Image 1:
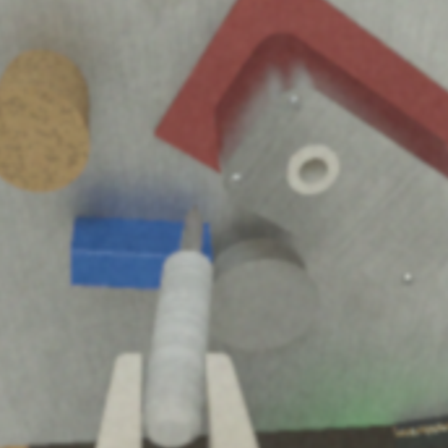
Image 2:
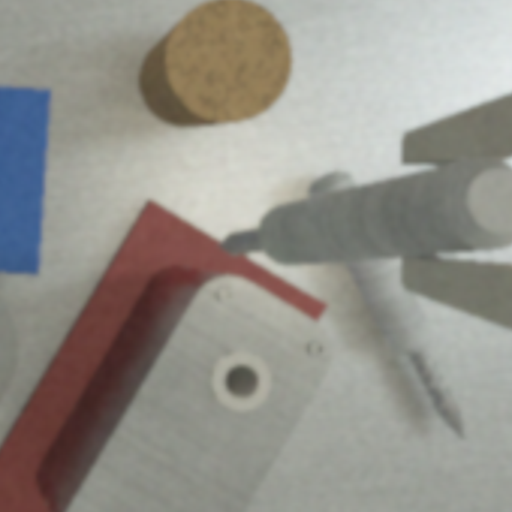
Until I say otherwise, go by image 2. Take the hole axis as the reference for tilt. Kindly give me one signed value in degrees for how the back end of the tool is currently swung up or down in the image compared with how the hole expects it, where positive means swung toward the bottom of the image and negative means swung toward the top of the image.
-6°
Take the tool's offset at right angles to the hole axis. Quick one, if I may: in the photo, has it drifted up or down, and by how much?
Up, 28.2 mm
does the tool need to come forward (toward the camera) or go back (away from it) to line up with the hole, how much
back, 16.6 mm
